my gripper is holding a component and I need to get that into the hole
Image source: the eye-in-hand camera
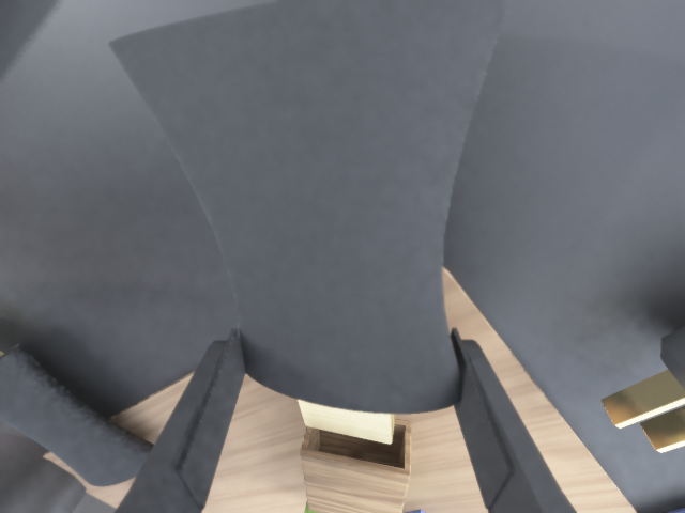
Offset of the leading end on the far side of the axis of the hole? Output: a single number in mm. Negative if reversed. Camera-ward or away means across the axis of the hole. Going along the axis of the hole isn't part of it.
0

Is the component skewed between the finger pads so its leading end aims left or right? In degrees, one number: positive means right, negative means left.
6

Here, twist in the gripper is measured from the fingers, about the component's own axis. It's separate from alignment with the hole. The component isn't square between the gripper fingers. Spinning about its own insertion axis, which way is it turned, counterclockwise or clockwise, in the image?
clockwise

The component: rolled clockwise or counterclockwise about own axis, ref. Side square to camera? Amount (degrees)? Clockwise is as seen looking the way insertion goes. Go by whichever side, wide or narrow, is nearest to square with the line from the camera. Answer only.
24° clockwise

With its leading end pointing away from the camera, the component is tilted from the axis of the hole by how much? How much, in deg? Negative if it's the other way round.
-1

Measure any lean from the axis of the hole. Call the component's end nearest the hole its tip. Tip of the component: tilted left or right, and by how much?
Right by 6°

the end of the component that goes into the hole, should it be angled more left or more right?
left
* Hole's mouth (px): (357, 436)
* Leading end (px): (351, 420)
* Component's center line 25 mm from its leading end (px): (340, 361)
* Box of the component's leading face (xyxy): [308, 400, 393, 444]
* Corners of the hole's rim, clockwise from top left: (317, 409), (405, 425), (404, 468), (306, 449)
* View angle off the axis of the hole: 27°
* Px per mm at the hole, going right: 3.4
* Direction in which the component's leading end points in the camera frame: [0.11, 0.86, 0.51]
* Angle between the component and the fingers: 92°
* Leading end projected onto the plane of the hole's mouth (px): (350, 436)
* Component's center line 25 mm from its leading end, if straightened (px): (352, 363)
